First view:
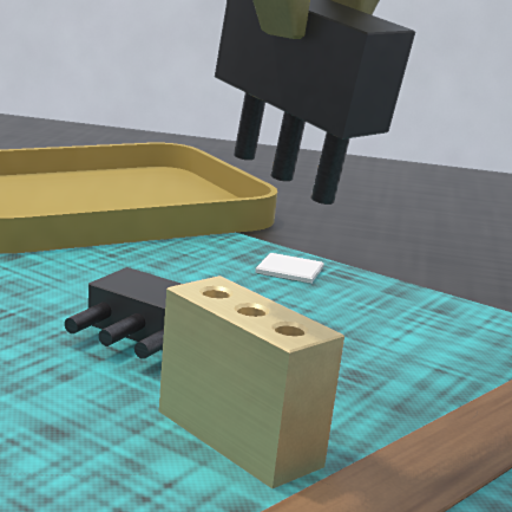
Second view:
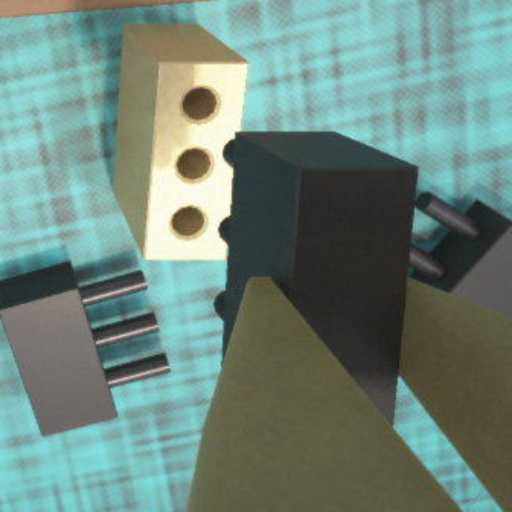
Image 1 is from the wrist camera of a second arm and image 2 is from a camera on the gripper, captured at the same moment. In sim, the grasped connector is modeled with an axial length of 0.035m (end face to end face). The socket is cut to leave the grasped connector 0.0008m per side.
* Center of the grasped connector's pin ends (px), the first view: (281, 177)
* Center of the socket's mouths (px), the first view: (251, 309)
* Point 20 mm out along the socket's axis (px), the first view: (261, 222)
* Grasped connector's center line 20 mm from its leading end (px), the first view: (302, 81)
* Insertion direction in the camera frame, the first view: [-0.06, 0.91, 0.42]
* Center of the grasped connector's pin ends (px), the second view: (233, 229)
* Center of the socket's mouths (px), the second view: (194, 165)
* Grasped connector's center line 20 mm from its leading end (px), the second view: (288, 280)
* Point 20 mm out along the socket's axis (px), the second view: (229, 212)
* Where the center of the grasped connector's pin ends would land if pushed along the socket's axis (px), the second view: (180, 156)
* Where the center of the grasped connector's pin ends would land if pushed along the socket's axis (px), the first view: (266, 309)

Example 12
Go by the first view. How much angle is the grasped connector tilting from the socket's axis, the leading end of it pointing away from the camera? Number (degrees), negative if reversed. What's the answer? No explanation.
6

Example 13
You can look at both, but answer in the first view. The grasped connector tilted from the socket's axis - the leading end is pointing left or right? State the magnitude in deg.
5° left

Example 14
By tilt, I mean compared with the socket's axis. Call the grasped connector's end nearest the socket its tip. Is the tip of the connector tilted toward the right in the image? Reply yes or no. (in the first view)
no

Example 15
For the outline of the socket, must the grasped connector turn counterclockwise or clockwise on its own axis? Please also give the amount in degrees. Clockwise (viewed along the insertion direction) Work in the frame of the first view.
0°

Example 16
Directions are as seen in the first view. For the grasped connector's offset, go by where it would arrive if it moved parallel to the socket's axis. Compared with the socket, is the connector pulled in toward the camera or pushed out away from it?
Pushed out

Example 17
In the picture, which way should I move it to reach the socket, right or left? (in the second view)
right

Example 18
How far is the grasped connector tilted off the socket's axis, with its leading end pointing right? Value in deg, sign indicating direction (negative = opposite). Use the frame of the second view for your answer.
-1
